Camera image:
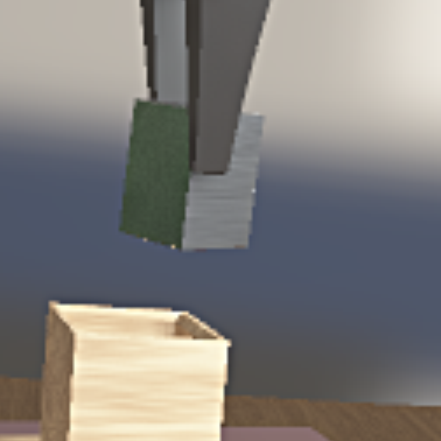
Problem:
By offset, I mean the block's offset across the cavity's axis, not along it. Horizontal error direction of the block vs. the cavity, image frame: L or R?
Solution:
R
